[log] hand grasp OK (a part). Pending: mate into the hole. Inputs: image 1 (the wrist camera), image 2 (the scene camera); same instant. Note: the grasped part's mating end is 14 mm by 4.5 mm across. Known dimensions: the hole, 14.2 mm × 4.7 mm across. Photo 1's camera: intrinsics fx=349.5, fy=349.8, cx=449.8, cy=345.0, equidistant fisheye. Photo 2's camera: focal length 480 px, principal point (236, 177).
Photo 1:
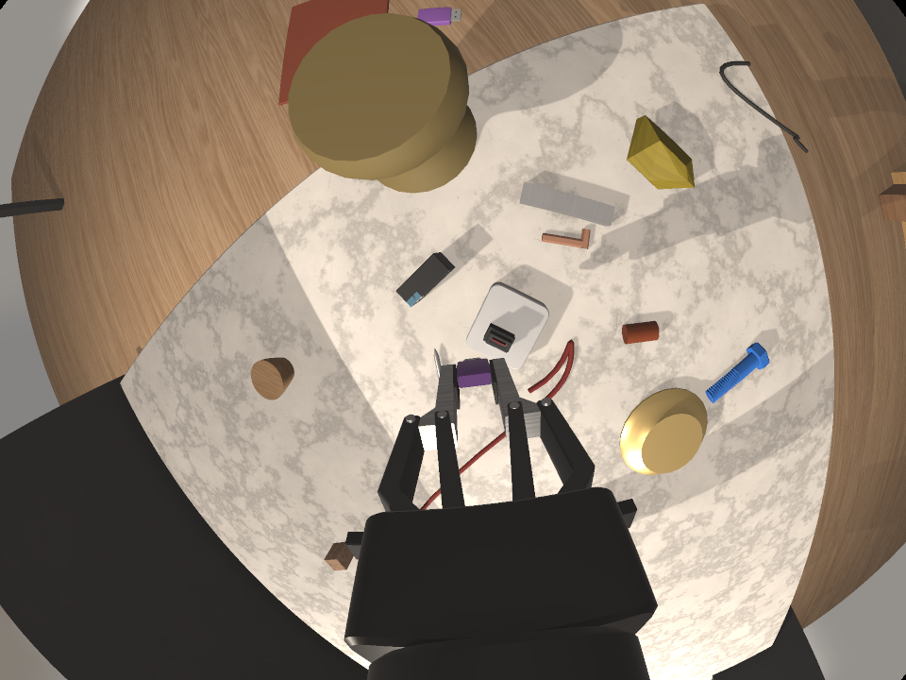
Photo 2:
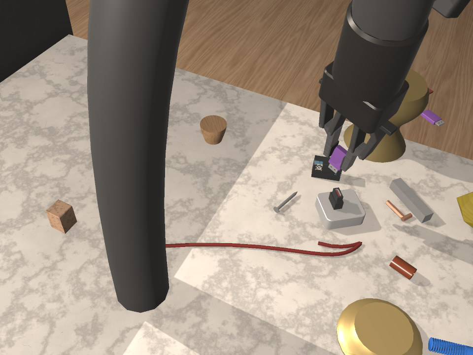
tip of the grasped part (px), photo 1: (472, 361)
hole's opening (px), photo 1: (498, 343)
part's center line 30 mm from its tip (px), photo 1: (474, 375)
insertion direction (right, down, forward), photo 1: [0.16, -0.28, 0.94]
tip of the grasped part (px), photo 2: (332, 169)
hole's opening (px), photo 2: (338, 192)
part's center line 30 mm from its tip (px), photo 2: (340, 154)
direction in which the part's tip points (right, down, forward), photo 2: [-0.18, 0.63, 0.76]
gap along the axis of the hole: 33.7 mm
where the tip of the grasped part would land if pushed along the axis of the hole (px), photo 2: (328, 186)
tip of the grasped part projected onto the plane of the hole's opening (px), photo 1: (477, 346)
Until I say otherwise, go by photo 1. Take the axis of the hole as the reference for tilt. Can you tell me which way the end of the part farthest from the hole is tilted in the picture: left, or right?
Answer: Right
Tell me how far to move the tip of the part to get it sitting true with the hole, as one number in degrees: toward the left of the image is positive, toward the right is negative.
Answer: -7°
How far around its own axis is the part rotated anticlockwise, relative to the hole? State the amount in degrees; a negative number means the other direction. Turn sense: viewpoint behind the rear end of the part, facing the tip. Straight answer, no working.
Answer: 32
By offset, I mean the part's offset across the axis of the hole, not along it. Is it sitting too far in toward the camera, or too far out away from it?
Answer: Too far out away from it
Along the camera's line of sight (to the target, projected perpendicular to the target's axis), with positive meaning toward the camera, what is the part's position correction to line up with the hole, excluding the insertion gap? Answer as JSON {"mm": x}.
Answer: {"mm": 6.3}
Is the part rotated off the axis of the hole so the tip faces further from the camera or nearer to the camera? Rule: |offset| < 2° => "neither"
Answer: further
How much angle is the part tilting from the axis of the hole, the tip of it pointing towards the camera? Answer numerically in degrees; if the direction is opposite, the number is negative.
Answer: -5
